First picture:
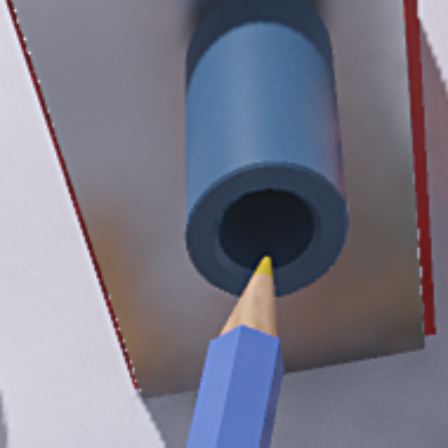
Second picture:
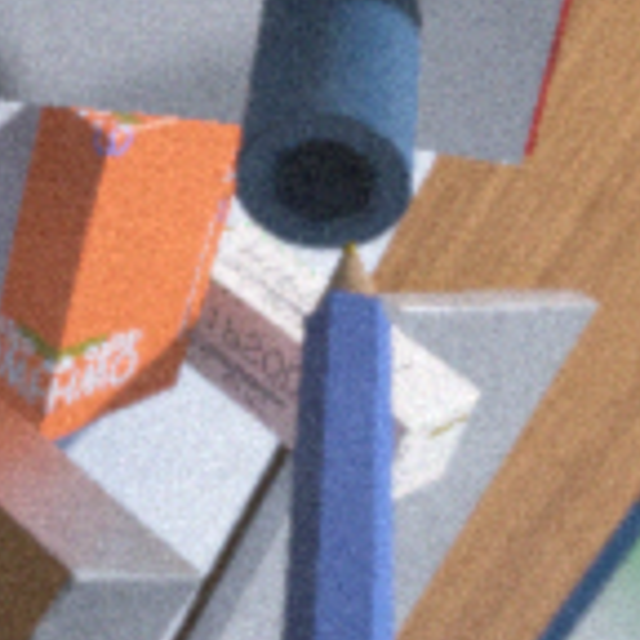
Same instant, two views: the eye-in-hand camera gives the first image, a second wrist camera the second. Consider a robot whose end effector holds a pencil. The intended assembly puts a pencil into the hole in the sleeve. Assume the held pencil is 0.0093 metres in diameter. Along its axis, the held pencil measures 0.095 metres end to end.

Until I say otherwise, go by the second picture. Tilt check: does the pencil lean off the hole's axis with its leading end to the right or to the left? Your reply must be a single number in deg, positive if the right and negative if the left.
-1.6

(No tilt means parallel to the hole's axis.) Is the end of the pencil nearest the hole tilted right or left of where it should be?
left

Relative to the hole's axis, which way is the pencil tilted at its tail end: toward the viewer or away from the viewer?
Toward

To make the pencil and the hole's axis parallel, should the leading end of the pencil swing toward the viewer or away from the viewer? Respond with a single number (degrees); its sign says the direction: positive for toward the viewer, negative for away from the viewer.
9.9

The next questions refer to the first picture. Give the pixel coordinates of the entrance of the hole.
(266, 236)

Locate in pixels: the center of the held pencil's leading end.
(266, 260)

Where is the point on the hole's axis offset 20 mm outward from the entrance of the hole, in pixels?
(271, 349)

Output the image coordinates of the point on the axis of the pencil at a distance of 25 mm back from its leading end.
(235, 414)

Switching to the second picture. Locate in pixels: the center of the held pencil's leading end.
(350, 244)

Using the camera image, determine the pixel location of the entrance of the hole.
(322, 186)

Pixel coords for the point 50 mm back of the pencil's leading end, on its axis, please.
(340, 548)

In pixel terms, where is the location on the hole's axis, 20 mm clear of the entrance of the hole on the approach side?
(309, 305)

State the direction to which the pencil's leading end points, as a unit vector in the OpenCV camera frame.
[0.05, -0.74, 0.68]

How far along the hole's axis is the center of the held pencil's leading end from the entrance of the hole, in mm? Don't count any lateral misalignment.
9.1 mm

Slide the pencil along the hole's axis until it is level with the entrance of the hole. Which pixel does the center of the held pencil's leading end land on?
(355, 193)

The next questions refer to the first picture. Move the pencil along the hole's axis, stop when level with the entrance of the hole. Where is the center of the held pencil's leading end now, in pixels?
(264, 210)

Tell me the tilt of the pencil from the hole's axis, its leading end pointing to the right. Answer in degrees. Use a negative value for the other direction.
10.0

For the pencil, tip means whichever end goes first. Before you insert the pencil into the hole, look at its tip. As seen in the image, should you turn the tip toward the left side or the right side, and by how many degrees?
The left side, 10.0 degrees
